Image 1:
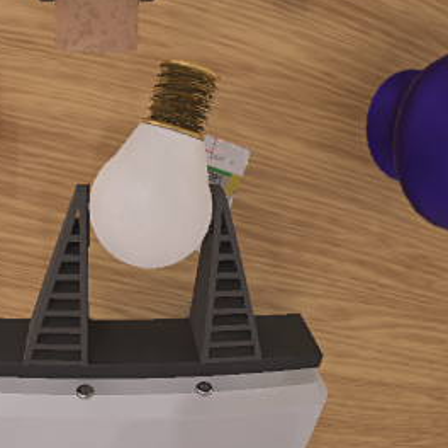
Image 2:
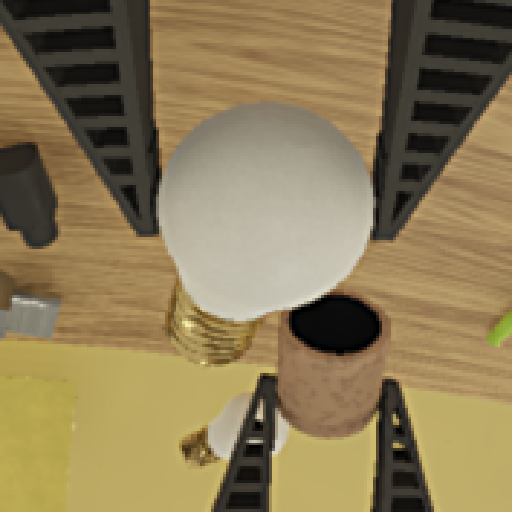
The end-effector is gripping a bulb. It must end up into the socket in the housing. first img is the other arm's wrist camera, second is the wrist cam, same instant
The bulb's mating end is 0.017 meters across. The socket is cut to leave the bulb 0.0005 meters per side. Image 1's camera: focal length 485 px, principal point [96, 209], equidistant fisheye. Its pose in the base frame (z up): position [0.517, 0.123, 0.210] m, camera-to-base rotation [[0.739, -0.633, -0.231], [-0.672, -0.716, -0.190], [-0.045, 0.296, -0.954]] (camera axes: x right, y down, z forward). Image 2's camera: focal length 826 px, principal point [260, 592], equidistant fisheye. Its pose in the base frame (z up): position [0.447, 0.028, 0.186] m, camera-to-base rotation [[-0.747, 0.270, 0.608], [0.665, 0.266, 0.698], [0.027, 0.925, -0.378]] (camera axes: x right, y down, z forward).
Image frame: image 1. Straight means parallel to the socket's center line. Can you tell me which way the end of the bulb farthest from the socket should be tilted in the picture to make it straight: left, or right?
Right
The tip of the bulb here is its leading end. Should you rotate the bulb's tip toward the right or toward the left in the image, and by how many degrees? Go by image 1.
Toward the left, 15°
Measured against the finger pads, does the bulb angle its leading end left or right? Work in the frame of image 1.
Right
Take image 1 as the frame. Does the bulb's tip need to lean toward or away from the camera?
It needs to lean toward the camera.
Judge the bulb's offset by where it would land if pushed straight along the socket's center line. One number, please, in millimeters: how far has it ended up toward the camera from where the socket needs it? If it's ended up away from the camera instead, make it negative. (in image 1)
+4.5 mm
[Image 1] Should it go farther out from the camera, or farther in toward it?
Farther out from the camera, 4.5 mm.
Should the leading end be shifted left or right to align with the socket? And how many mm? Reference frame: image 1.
Left, 24.4 mm
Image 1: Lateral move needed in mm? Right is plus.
-24.4 mm
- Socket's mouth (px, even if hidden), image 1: [96, 49]
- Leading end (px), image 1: [191, 68]
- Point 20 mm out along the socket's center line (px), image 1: [96, 122]
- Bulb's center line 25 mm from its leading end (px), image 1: [163, 163]
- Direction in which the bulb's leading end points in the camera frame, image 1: [0.28, -0.95, -0.15]
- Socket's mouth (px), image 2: [335, 322]
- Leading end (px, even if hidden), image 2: [207, 328]
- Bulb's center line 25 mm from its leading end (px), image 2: [244, 249]
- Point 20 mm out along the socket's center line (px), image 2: [344, 239]
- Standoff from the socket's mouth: 3.9 mm
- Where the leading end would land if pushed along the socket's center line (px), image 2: [208, 344]
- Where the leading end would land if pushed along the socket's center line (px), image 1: [191, 53]
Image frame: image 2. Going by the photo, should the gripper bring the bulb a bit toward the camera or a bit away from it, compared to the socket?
A bit away from the camera, 7.2 mm.
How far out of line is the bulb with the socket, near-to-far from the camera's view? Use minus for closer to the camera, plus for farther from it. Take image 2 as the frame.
-7.2 mm
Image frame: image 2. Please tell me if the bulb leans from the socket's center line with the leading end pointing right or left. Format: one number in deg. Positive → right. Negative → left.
-16
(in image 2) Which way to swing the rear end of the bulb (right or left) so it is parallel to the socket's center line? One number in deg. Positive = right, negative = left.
-16
